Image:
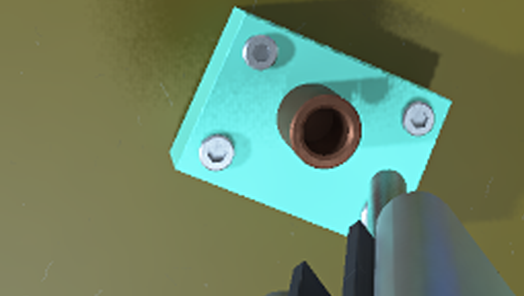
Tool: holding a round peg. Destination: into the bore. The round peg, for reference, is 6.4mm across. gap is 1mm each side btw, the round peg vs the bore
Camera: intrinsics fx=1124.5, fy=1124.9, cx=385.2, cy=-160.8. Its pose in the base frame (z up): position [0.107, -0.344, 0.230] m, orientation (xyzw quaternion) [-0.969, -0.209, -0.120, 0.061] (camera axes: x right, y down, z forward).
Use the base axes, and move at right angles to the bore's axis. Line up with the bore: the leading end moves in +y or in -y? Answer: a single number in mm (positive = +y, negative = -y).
4
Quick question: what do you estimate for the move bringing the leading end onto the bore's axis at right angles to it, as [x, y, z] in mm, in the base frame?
[-10.3, 3.6, 0.0]
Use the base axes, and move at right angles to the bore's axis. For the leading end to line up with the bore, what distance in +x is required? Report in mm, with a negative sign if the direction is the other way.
-10
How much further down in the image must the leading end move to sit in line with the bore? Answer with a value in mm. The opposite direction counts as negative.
-7
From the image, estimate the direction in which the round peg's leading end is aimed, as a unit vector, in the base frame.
[0.21, 0.17, -0.96]
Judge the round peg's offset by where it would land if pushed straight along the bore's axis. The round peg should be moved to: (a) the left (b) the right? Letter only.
a
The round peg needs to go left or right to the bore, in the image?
Left
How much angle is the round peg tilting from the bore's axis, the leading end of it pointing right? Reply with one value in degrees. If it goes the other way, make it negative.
15
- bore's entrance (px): (326, 132)
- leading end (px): (387, 188)
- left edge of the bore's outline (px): (303, 133)
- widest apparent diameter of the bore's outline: 49 px
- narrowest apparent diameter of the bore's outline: 46 px
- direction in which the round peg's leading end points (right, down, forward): [0.00, 0.00, 1.00]
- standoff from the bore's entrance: 12 mm
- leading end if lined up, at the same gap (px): (341, 145)
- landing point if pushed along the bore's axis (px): (370, 173)
